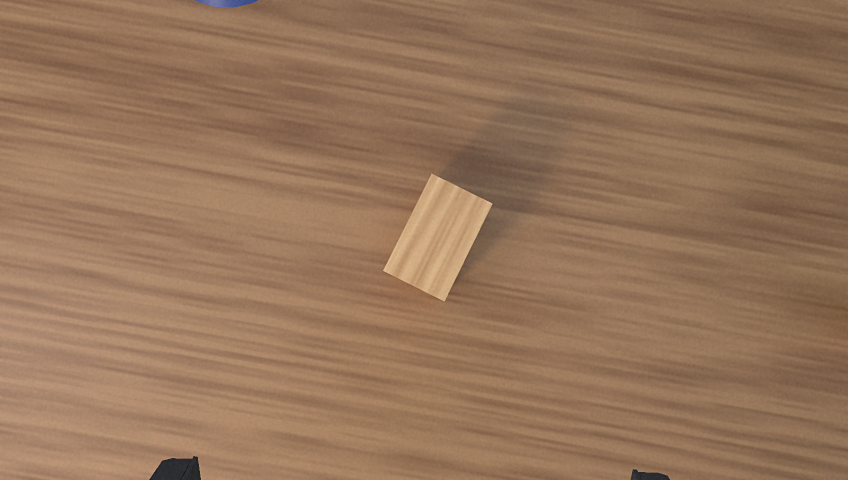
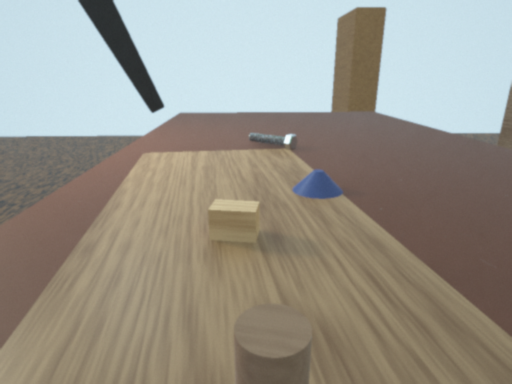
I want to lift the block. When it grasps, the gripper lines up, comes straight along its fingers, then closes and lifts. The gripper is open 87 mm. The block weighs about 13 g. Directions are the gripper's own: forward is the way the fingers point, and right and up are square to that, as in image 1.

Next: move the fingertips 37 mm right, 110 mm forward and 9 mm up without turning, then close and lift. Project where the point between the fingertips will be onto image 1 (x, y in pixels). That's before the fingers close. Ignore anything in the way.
[524, 236]

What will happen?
A finger hits the block on the way in.
